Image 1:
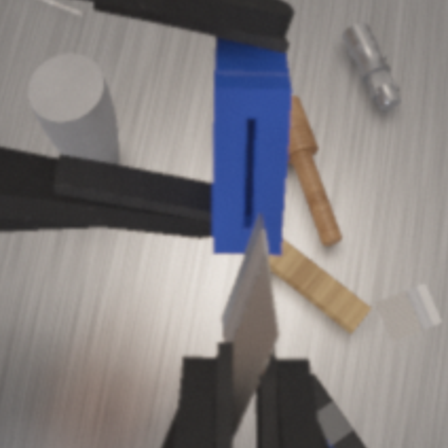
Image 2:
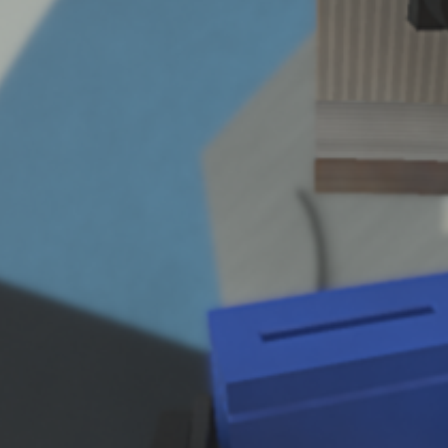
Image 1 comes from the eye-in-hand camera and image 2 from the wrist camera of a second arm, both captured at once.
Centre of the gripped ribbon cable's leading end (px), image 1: (240, 267)
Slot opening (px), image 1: (249, 176)
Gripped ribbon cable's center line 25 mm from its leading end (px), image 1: (253, 392)
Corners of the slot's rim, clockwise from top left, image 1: (247, 119), (256, 120), (251, 229), (244, 229)
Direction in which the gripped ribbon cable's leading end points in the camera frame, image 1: [-0.05, -0.69, 0.72]
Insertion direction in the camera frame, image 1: [0.01, -0.69, 0.72]
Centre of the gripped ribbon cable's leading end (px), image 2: (412, 194)
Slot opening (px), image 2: (350, 321)
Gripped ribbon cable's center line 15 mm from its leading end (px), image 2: (424, 51)
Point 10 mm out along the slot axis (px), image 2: (355, 250)
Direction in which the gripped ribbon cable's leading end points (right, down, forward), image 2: [-0.01, 0.70, 0.71]
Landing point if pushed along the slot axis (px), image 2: (396, 322)
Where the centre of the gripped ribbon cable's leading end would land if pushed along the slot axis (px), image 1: (240, 202)
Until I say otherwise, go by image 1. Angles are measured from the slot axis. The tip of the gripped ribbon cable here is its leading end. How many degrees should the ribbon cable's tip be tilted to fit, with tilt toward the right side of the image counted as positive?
3°
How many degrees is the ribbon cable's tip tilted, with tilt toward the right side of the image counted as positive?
-3°
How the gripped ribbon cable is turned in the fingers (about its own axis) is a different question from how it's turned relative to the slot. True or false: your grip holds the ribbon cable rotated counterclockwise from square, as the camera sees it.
False
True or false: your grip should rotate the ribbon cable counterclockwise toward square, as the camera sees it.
True
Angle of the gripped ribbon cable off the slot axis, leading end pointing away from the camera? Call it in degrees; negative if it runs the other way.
0
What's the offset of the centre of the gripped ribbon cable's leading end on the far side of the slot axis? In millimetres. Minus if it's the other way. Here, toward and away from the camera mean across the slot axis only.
5
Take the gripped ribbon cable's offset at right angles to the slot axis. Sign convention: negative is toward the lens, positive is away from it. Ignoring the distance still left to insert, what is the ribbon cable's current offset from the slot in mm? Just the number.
5
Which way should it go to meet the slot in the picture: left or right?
Right
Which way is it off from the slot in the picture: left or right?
Left
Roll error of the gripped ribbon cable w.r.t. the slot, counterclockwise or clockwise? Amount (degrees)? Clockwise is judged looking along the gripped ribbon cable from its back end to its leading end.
Clockwise, 15°
